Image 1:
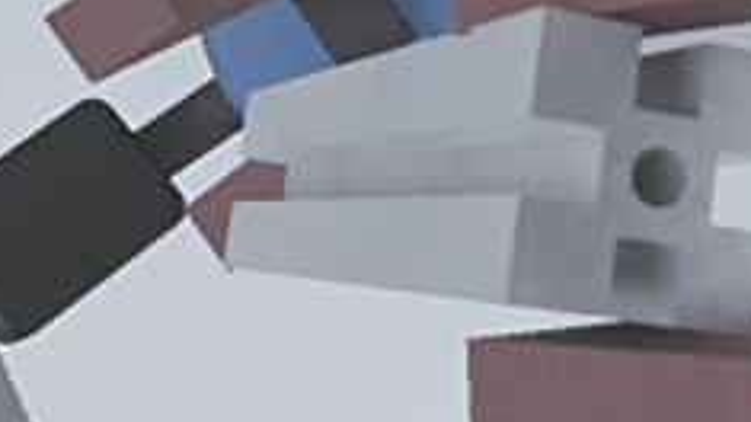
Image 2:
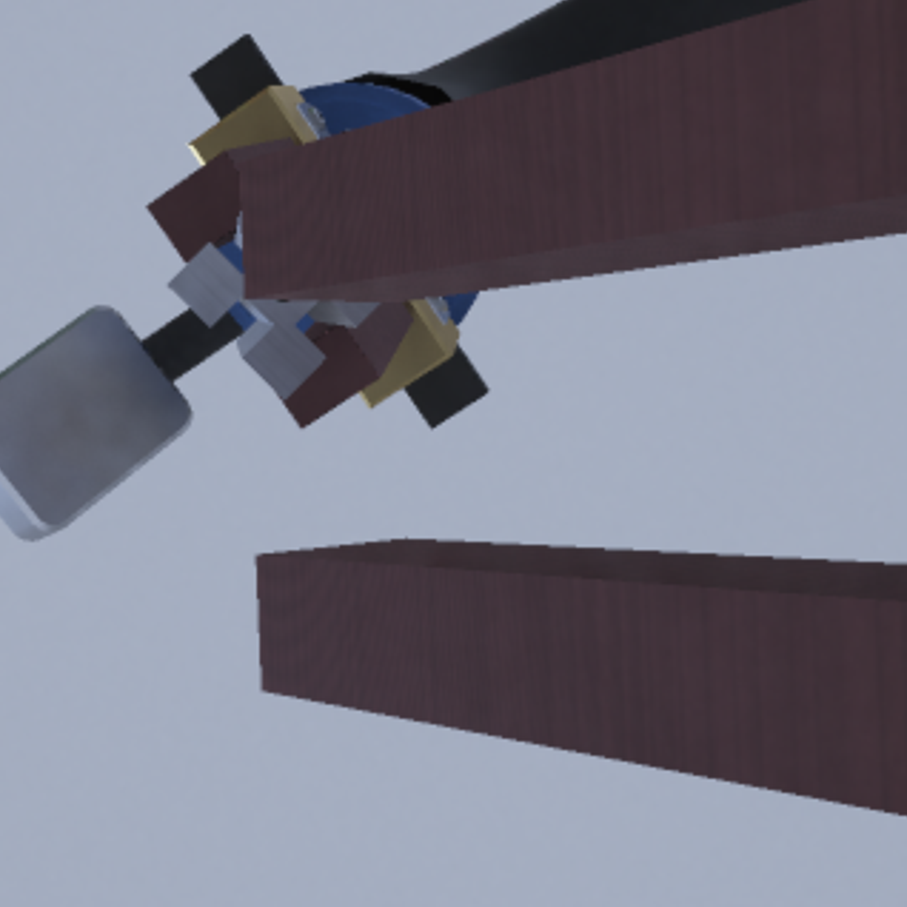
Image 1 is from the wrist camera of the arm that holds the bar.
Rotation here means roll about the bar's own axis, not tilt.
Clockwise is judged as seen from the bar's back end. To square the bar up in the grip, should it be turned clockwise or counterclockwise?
counterclockwise

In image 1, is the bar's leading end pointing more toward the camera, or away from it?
away

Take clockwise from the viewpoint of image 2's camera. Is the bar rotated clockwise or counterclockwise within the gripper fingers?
counterclockwise

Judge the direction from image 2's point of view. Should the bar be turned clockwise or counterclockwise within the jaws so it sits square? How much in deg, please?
11° clockwise
